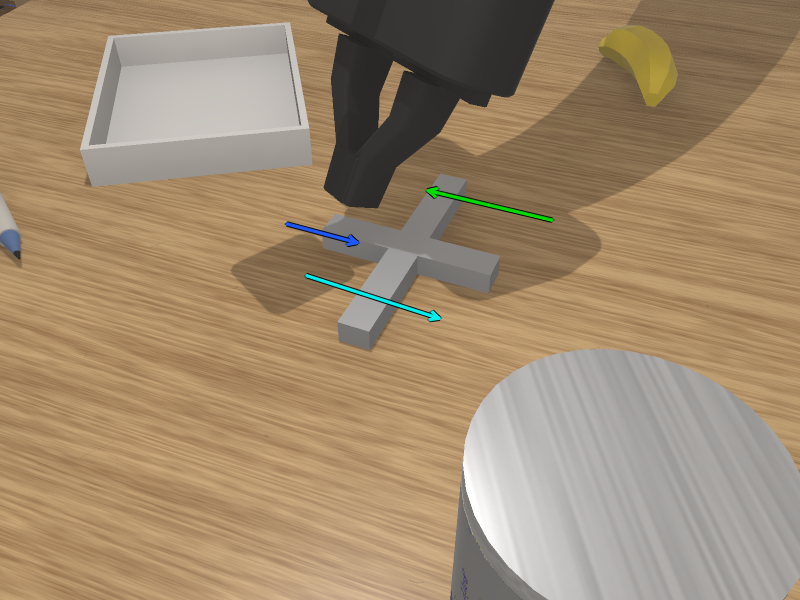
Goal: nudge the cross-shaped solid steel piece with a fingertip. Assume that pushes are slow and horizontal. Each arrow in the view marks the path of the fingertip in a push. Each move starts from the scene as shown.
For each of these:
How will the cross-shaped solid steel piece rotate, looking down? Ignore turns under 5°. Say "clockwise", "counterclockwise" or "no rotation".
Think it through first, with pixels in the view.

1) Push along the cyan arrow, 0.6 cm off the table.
Center of mass: (409, 252)
Path: (306, 275) to (438, 318)
Looking along the push, its line passes 3.7 cm right of the center of mass.
Pushing on the right turns it counterclockwise.
Answer: counterclockwise

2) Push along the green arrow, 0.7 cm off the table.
Center of mass: (409, 252)
Path: (551, 220) to (428, 190)
Looking along the push, its line passes 5.0 cm right of the center of mass.
Pushing on the right turns it counterclockwise.
Answer: counterclockwise
